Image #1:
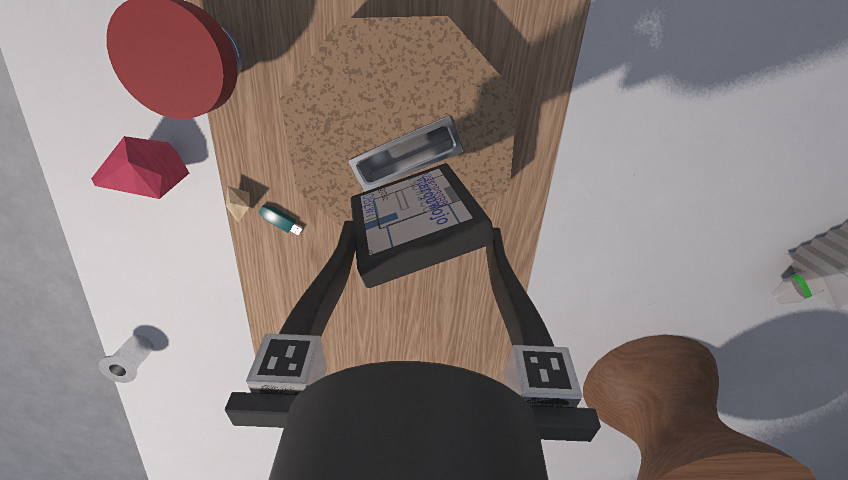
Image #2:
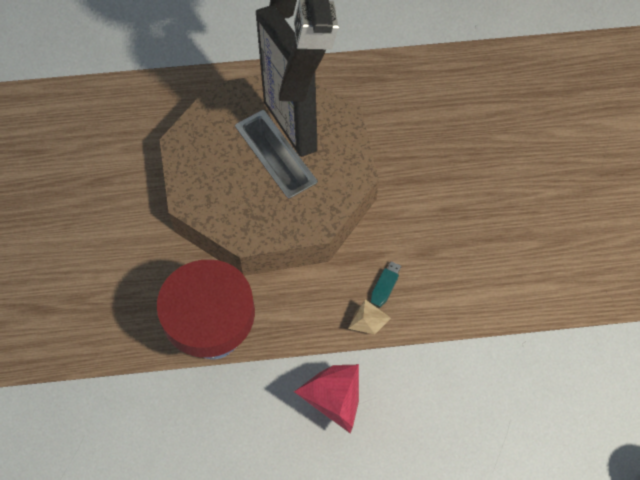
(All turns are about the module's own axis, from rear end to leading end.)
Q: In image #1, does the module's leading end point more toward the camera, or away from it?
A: away
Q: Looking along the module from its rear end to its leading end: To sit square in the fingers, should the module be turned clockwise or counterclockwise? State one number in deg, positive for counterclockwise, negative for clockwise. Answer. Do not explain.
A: -19.0
